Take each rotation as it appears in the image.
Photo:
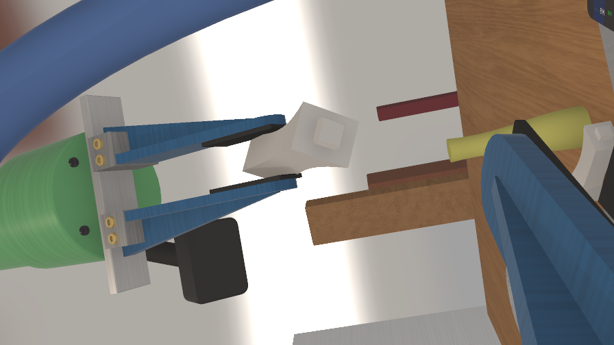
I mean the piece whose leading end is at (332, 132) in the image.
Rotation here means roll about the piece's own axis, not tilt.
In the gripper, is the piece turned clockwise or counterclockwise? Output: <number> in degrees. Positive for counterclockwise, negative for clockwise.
-25.3
